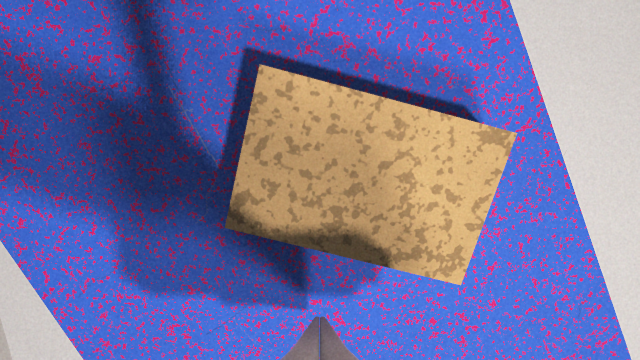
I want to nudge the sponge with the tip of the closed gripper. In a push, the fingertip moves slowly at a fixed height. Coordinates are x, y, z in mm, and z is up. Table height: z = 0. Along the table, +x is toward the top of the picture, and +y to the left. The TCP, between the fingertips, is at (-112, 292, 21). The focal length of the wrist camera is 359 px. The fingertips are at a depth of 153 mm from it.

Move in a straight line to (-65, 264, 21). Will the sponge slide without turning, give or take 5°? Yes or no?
No
